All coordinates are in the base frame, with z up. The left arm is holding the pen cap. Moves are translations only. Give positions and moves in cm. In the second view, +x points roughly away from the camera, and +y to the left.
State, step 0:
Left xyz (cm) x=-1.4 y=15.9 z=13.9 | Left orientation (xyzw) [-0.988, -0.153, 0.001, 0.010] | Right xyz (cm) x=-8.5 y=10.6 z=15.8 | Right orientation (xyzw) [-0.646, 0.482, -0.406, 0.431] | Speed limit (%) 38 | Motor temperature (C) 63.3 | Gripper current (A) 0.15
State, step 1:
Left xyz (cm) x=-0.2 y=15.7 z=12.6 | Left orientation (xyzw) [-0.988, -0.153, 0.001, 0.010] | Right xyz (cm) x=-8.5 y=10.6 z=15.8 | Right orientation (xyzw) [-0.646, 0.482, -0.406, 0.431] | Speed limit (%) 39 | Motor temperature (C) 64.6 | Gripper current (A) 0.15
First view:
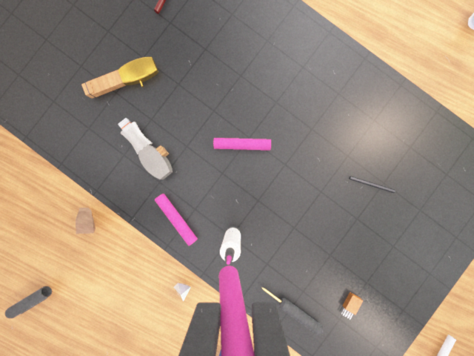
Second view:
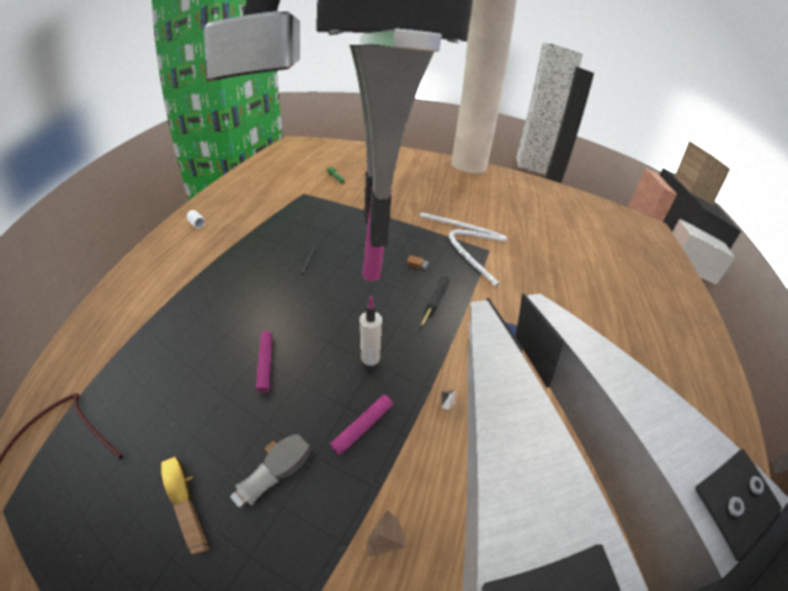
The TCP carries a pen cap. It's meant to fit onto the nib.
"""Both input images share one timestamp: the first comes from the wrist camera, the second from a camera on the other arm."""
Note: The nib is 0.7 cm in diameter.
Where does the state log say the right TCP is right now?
x=-8.5 y=10.6 z=15.8

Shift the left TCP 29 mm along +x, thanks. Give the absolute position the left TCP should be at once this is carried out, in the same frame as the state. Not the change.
x=2.7 y=15.7 z=12.6
